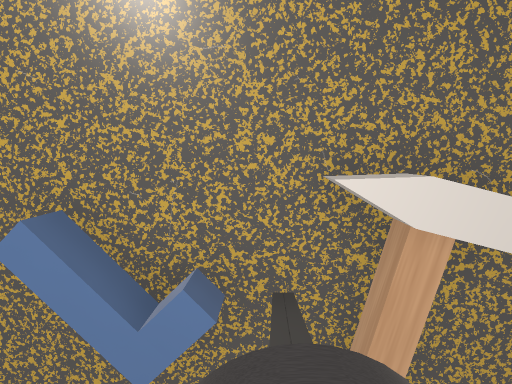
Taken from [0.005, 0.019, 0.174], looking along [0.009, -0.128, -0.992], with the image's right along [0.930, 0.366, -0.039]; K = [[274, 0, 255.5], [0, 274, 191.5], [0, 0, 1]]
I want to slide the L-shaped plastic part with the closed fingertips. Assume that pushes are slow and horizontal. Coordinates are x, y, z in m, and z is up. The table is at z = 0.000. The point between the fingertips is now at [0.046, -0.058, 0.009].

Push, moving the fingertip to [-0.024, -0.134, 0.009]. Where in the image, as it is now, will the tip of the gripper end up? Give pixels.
[142, 356]

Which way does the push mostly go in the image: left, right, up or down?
left

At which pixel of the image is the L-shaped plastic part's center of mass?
[119, 299]

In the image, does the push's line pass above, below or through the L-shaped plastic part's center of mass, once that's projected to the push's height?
Below it

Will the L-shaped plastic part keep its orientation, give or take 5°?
No.

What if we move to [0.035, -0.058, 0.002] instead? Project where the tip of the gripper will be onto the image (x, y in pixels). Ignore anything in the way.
[266, 284]

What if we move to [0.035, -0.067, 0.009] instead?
[261, 301]

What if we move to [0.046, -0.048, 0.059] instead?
[298, 332]
